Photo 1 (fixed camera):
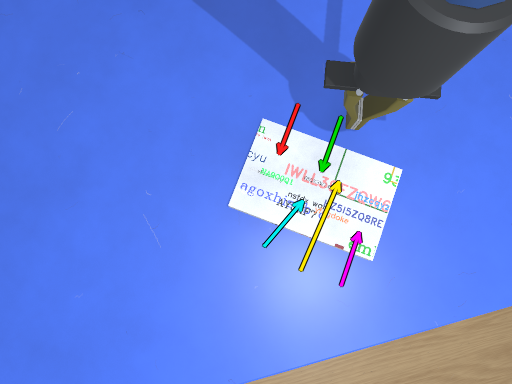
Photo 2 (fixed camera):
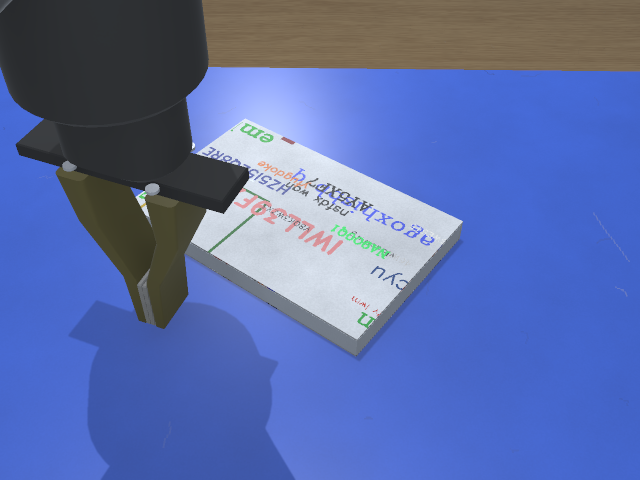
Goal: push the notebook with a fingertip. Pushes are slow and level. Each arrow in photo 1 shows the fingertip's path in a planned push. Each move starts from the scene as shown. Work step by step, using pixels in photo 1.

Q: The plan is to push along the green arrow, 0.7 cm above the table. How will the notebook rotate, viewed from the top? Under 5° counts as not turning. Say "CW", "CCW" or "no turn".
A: Center of mass: (315, 188)
Path: (341, 117) to (321, 170)
The line of the push goes through the center of mass.
That leaves almost no lever to turn it.
Answer: no turn

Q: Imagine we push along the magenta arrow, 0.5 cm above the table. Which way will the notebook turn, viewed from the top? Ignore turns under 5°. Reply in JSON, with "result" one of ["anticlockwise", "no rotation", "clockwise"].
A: Center of mass: (315, 188)
Path: (341, 285) to (358, 233)
Looking along the push, its line passes 5.2 cm right of the center of mass.
Pushing on the right turns it counterclockwise.
Answer: {"result": "anticlockwise"}

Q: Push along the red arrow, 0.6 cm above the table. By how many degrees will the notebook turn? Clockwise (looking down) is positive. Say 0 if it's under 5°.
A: Center of mass: (315, 188)
Path: (298, 104) to (279, 153)
Looking along the push, its line passes 4.3 cm right of the center of mass.
Pushing on the right turns it counterclockwise.
Answer: -19

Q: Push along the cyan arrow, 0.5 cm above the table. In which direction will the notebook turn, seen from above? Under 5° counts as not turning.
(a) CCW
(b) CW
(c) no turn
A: Center of mass: (315, 188)
Path: (264, 245) to (302, 201)
Looking along the push, its line passes 0.1 cm left of the center of mass.
That leaves almost no lever to turn it.
Answer: c
